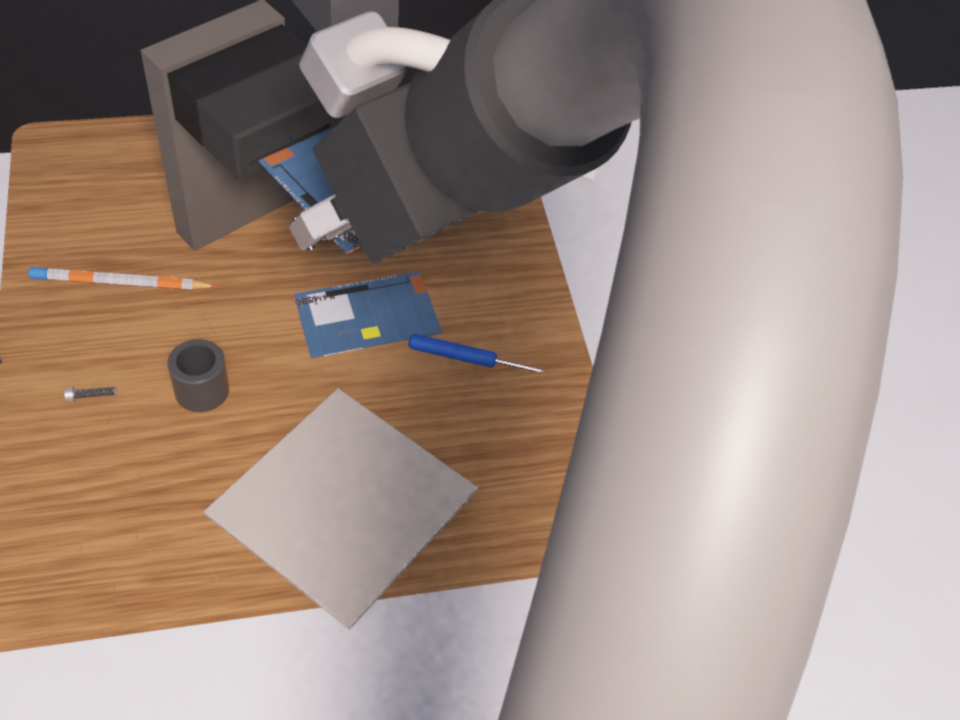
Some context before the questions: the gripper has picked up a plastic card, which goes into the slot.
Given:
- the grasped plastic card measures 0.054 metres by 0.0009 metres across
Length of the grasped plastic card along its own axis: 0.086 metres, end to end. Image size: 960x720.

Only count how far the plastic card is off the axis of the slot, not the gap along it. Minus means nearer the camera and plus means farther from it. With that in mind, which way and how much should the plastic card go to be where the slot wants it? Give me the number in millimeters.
+6.3 mm

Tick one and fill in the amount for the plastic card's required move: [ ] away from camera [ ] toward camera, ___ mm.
Away from camera, 6.3 mm

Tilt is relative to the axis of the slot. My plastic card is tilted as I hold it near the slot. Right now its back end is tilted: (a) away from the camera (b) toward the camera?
b

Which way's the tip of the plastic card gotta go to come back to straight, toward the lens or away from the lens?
Toward

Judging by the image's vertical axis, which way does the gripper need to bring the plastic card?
Down

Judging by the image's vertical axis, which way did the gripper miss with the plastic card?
Up

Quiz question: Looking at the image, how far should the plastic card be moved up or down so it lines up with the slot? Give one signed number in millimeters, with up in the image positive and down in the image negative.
-4.1 mm
